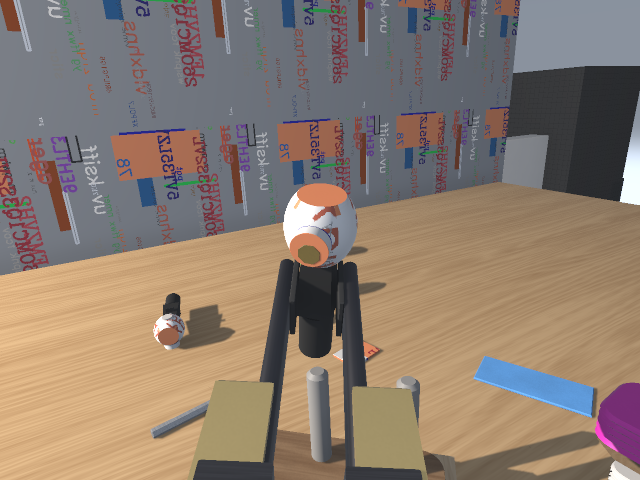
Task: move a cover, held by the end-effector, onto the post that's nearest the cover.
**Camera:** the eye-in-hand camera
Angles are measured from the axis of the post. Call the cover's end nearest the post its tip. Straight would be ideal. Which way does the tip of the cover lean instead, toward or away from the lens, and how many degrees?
Away from the lens, 15.3°

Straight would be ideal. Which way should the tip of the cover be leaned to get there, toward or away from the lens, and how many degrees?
Toward the lens, 15.3°

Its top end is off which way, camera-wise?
Toward the camera.

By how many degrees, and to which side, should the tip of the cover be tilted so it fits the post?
4.0° to the right

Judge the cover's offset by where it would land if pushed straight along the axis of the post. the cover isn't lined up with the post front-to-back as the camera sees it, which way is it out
forward, toward the camera
